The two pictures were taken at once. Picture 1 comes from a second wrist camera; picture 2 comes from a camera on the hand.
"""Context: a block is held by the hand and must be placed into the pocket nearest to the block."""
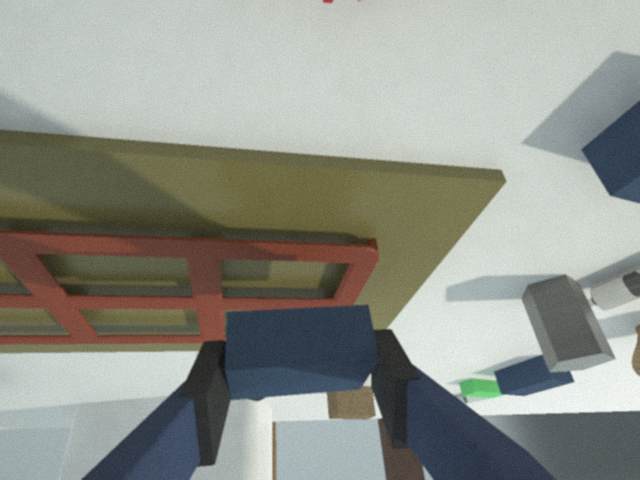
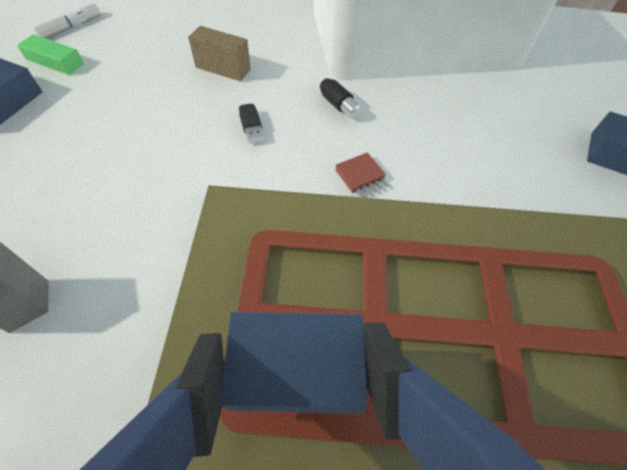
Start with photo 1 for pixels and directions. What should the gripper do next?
Tilt the block's back end 2 degrees left and 3 degrees farther from the camera, pivoting on its leading end. Turn it 3 degrees clockwise, as seen from its back end. Move the block 5.3 mm left and 6.7 mm farther from the camera. Then slide it straight in.
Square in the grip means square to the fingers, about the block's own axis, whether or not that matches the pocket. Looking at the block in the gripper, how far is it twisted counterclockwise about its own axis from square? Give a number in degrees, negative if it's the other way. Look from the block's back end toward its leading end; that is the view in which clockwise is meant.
-5
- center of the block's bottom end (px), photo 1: (296,327)
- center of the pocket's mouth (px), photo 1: (282,283)
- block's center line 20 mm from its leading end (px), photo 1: (300,376)
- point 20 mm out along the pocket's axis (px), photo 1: (283,325)
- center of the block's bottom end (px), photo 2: (297,368)
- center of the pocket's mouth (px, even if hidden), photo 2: (307,365)
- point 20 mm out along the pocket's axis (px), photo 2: (308,354)
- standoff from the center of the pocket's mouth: 24.0 mm
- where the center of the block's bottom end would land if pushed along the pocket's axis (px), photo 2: (297,380)
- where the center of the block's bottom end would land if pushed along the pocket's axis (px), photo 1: (294,275)
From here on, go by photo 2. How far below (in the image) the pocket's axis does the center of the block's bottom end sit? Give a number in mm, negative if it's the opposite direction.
7.0
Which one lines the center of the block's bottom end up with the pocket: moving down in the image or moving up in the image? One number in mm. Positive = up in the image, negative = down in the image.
7.0
